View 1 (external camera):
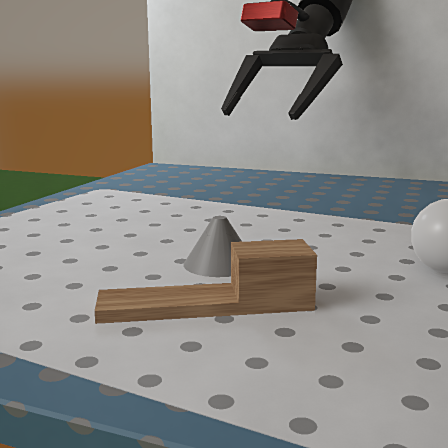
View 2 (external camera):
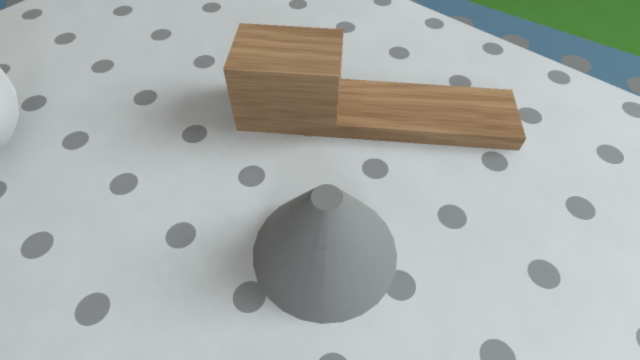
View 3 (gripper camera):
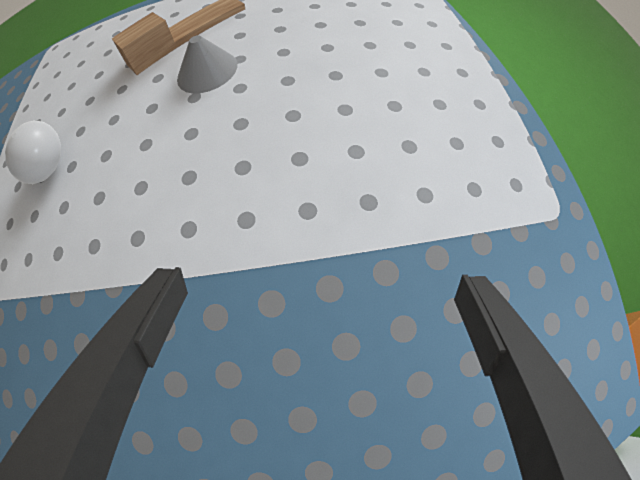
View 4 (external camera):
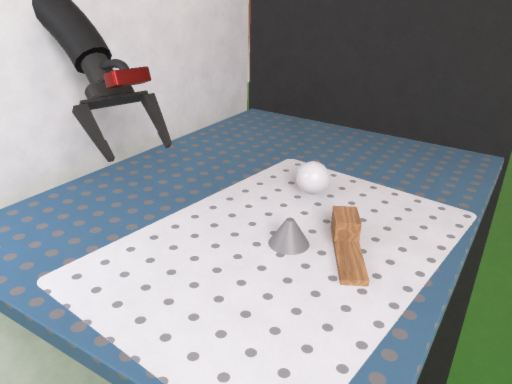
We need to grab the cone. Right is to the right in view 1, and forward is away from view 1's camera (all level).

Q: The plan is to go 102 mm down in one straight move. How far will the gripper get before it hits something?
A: All the way
